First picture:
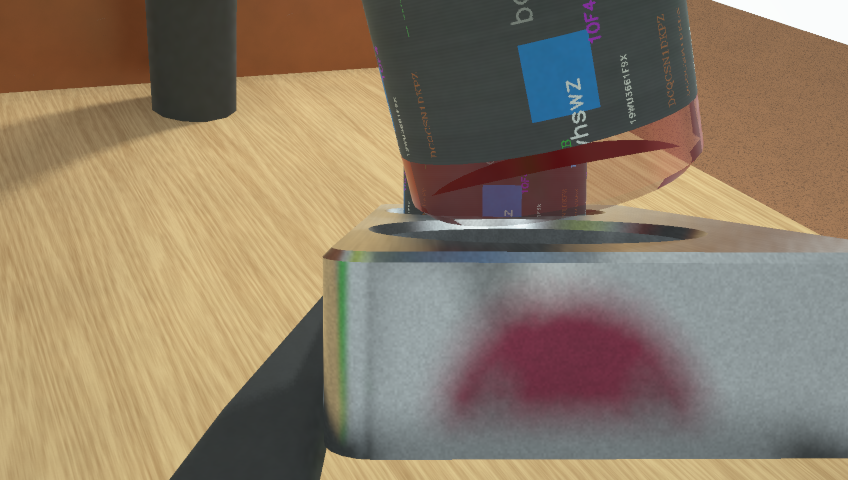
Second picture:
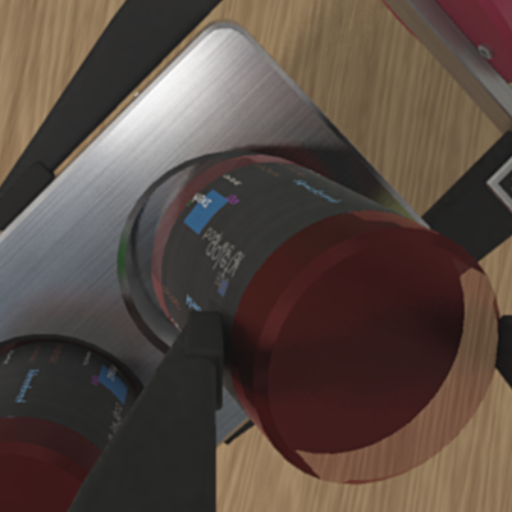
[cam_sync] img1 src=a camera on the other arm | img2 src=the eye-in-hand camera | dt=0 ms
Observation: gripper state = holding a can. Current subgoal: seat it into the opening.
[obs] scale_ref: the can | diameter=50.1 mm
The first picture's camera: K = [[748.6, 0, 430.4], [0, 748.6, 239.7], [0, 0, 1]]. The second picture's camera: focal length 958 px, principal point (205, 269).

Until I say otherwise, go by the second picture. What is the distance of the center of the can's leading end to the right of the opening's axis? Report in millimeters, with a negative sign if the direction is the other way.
3
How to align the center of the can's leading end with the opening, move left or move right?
left
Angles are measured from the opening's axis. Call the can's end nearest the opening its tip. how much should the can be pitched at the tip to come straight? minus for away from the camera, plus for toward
-3°
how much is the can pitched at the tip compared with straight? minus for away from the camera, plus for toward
+3°
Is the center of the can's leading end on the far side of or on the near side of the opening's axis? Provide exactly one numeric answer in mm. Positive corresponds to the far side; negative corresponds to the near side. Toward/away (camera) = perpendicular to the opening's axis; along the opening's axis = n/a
-6
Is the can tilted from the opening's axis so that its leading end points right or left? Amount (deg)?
19° left
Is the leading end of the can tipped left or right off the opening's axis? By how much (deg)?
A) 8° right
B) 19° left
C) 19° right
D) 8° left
B
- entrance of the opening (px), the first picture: (532, 228)
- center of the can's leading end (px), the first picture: (553, 178)
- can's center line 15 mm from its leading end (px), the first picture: (538, 94)
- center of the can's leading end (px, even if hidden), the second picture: (247, 254)
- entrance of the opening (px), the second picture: (234, 267)
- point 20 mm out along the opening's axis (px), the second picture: (236, 292)
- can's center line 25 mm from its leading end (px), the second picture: (286, 285)
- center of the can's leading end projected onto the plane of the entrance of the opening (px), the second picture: (246, 243)
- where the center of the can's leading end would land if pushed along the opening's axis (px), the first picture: (552, 231)
